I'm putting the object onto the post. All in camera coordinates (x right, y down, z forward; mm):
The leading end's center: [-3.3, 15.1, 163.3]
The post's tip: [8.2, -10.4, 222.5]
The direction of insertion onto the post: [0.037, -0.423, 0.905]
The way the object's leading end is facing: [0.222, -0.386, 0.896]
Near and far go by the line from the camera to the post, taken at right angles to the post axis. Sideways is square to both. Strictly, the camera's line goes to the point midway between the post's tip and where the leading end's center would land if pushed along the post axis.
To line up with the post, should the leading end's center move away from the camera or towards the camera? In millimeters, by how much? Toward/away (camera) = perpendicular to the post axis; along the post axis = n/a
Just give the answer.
1.5 mm away
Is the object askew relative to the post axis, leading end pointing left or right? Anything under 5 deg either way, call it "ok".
right
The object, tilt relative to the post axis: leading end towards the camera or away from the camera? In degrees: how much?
1.2 deg away
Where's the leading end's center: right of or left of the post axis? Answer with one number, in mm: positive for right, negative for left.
-9.2
